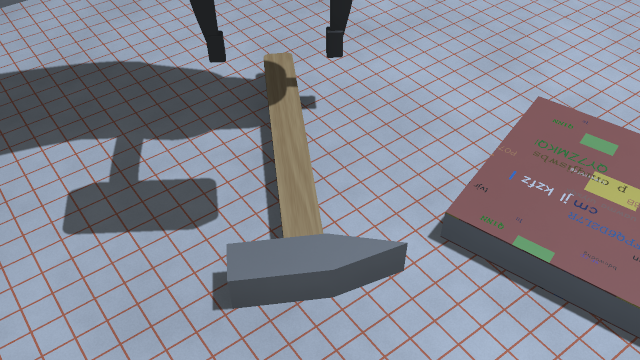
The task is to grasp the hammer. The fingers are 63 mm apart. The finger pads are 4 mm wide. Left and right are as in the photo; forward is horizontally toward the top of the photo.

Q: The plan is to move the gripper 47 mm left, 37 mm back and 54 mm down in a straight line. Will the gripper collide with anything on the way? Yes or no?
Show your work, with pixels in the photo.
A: Path of the gripper's tip: [276, 57] to [206, 161]
Height above the table: 42 mm to -12 mm
After 37 mm, a finger hits the hammer at [301, 106].
Answer: Yes
